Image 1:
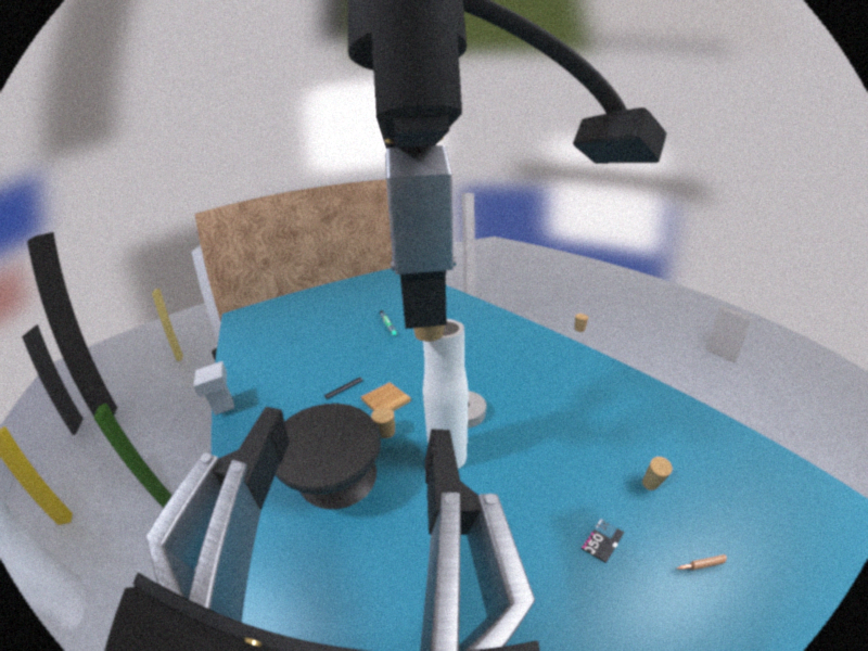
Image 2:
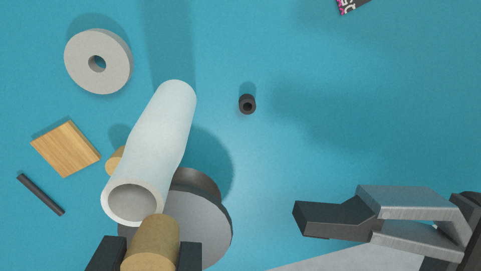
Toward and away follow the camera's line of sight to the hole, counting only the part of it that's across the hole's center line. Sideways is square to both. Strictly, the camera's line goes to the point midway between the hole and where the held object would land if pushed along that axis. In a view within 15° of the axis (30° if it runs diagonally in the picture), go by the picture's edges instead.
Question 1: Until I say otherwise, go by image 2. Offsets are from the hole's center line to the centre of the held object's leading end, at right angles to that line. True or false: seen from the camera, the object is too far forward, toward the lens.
False

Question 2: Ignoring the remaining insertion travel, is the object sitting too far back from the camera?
Yes.

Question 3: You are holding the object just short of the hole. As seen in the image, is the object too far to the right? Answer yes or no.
Yes
